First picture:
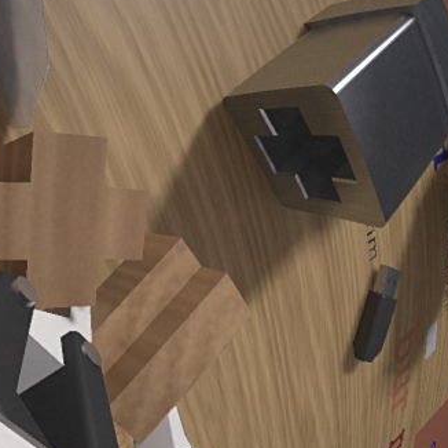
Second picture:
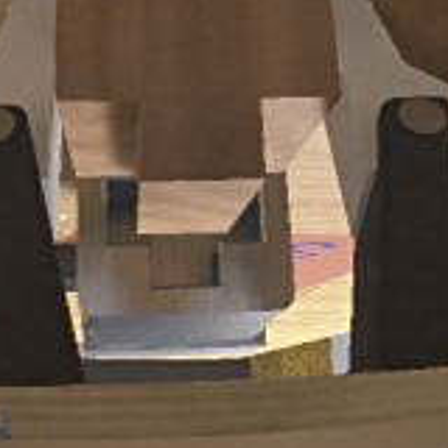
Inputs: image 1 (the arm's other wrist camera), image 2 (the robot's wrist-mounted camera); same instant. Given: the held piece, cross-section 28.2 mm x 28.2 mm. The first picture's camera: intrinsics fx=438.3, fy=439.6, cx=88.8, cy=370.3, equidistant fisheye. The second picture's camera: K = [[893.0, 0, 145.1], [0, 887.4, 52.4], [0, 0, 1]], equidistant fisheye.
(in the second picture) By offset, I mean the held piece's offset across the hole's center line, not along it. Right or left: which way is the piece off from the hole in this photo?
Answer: It's off to the left.

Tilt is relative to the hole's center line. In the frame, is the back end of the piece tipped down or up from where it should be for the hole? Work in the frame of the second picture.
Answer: down

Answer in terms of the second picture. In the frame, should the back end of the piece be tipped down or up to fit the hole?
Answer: up

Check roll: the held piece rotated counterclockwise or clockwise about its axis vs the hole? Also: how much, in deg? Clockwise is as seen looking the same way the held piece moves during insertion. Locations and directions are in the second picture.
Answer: 0°
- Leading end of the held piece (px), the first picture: (197, 281)
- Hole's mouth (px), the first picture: (303, 157)
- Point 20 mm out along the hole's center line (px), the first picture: (257, 203)
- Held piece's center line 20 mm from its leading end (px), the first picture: (140, 345)
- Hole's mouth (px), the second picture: (183, 209)
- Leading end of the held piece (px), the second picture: (179, 132)
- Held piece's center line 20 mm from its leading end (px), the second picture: (188, 89)
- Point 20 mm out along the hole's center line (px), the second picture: (190, 179)
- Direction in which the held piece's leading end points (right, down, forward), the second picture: [-0.02, 0.34, 0.94]
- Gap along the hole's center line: 44.4 mm
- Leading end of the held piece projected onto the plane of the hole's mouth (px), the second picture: (166, 211)
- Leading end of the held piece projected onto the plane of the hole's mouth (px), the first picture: (308, 167)

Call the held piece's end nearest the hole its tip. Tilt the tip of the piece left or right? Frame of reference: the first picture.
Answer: Right

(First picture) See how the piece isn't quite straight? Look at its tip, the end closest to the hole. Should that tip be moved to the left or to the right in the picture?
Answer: Right
